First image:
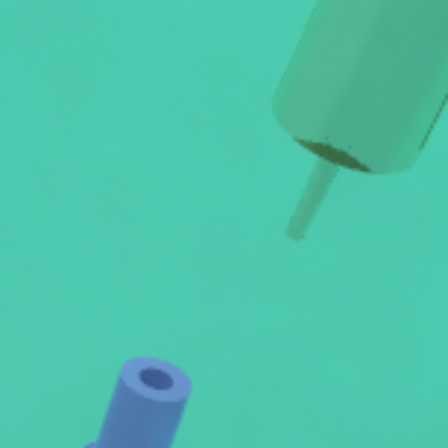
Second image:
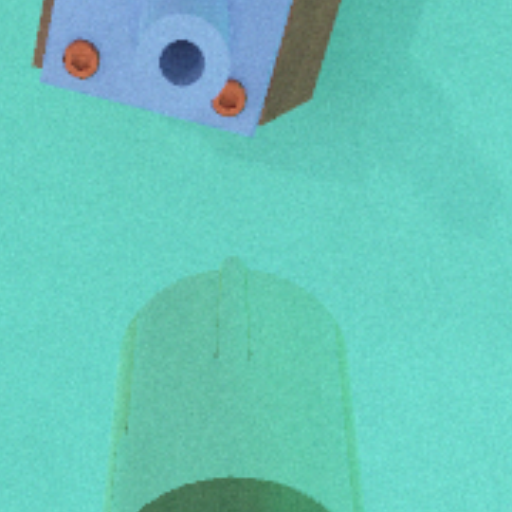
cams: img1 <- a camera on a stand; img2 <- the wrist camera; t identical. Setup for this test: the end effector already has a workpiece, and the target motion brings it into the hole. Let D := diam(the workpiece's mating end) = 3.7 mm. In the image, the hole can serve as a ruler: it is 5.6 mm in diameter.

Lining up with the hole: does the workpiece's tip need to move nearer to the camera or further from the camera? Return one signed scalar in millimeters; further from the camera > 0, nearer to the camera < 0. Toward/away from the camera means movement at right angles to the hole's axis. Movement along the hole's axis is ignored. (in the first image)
-8.3
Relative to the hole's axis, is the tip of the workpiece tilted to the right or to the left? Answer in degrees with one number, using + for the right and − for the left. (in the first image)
-5
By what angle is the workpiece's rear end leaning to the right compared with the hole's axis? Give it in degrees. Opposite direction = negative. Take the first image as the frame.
+5
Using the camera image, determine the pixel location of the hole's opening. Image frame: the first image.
[156, 379]
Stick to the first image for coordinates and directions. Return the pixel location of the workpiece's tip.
[293, 235]
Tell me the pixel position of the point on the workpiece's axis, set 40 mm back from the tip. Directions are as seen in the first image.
[396, 20]
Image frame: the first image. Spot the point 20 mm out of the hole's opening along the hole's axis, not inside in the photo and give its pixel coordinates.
[191, 277]
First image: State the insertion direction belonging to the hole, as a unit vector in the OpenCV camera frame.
[-0.17, 0.77, 0.61]
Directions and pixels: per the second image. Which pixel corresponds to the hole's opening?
[182, 63]
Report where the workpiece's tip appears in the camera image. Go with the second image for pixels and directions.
[232, 267]
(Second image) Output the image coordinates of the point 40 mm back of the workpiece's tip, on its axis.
[233, 489]
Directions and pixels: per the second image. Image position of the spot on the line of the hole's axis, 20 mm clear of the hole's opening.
[178, 121]
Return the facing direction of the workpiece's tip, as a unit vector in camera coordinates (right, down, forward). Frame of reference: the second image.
[0.00, -0.68, 0.74]
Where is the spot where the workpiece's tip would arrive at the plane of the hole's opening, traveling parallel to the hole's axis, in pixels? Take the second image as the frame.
[231, 172]
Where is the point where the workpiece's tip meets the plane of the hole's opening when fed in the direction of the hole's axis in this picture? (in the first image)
[241, 377]
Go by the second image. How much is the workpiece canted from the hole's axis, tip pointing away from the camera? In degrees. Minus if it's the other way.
-5
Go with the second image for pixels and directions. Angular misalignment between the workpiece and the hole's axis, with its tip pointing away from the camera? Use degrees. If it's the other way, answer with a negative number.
-5
